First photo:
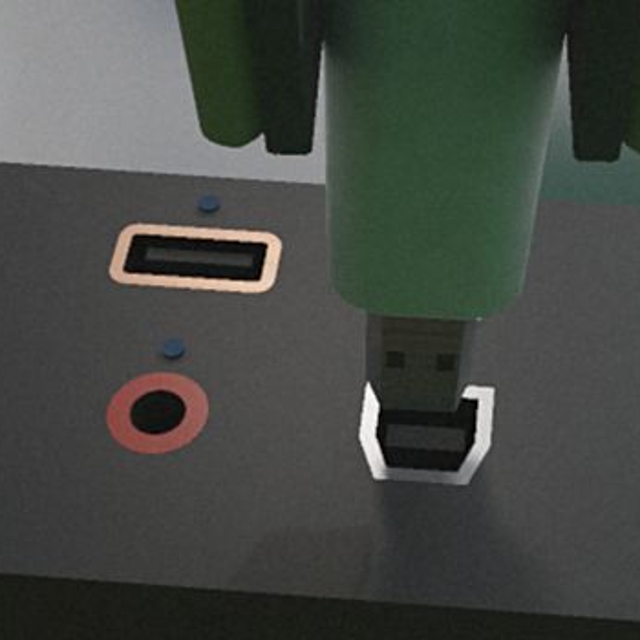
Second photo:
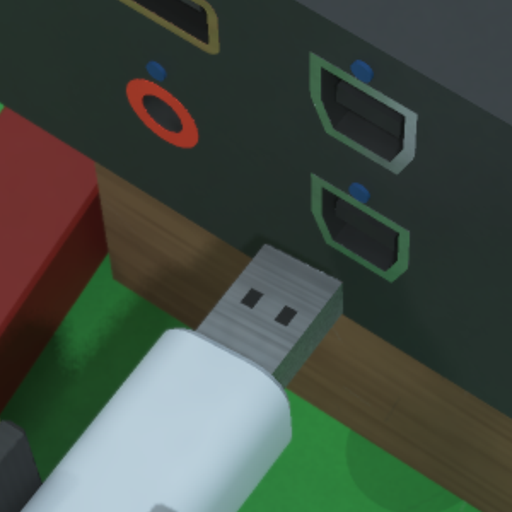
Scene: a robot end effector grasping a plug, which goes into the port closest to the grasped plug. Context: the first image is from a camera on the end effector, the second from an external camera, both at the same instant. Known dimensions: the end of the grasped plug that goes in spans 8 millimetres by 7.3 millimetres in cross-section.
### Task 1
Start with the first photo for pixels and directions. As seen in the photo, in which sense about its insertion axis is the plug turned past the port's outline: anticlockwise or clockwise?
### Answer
anticlockwise
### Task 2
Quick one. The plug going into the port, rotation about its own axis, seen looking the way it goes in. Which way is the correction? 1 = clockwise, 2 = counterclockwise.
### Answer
1
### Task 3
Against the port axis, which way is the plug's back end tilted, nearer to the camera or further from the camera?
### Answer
Further
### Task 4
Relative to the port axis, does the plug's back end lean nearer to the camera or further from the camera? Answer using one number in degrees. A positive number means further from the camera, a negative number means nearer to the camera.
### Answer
2.4
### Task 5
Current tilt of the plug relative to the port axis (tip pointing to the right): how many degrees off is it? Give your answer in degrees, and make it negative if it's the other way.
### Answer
-3.1
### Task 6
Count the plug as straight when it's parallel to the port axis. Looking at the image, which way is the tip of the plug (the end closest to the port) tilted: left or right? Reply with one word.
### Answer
left
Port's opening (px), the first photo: [425, 431]
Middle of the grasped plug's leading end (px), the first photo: [417, 375]
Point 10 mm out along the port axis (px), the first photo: [425, 353]
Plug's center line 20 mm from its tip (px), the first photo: [433, 164]
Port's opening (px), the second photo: [359, 232]
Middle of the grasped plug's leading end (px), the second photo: [306, 285]
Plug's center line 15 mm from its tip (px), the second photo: [211, 408]
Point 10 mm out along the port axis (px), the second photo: [293, 311]
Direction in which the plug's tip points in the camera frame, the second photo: [0.55, -0.74, 0.39]
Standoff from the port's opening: 7.2 mm
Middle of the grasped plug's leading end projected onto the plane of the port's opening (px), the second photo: [354, 229]
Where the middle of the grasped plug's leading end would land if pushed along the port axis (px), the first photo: [418, 430]
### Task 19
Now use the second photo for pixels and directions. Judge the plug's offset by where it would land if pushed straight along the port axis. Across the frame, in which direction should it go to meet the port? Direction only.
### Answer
right
